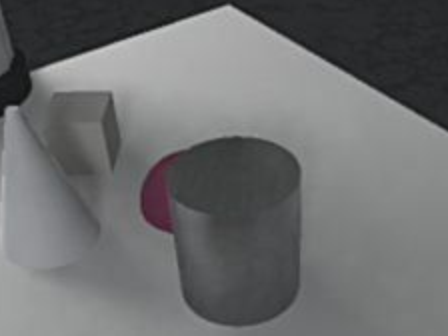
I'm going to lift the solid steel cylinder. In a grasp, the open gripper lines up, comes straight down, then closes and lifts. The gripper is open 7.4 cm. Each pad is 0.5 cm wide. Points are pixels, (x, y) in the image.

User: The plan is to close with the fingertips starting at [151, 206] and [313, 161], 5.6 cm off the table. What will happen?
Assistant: It's held firmly, and lifts cleanly.
